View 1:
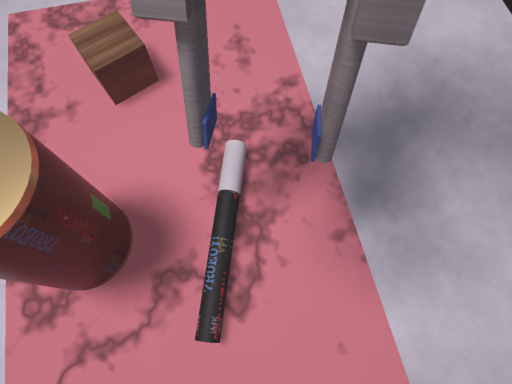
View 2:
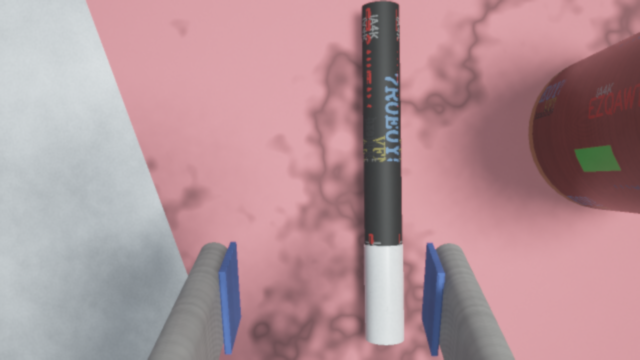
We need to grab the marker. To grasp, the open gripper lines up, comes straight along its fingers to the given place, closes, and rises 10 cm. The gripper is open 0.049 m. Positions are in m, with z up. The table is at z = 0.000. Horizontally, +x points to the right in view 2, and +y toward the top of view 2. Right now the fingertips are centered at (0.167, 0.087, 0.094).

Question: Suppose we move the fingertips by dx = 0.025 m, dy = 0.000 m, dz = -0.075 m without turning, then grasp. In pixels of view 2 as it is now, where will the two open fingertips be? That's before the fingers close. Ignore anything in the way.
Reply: (331, 246) and (454, 246)

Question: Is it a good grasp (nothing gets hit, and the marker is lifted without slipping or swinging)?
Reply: No.
